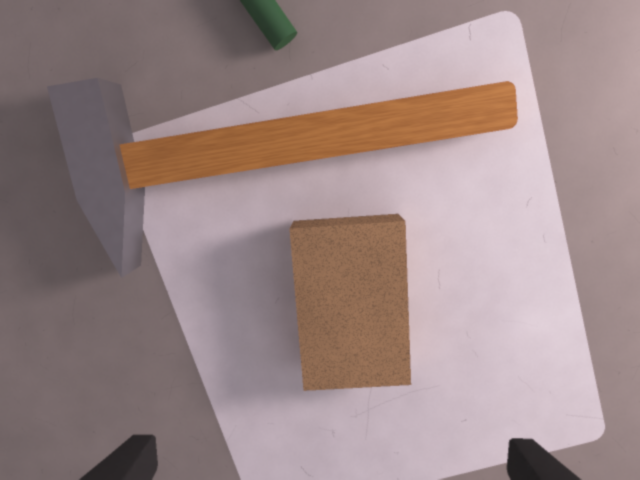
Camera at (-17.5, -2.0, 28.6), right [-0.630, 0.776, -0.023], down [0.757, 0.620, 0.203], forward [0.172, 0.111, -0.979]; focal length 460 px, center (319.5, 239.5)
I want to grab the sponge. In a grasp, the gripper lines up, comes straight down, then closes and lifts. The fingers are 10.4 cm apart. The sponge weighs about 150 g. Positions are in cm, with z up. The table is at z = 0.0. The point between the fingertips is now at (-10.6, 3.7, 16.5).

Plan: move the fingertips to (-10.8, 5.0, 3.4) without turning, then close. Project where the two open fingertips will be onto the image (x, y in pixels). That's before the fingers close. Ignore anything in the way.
(261, 314) and (441, 315)

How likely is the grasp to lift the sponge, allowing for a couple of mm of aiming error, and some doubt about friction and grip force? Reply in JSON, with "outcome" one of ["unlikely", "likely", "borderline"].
{"outcome": "unlikely"}
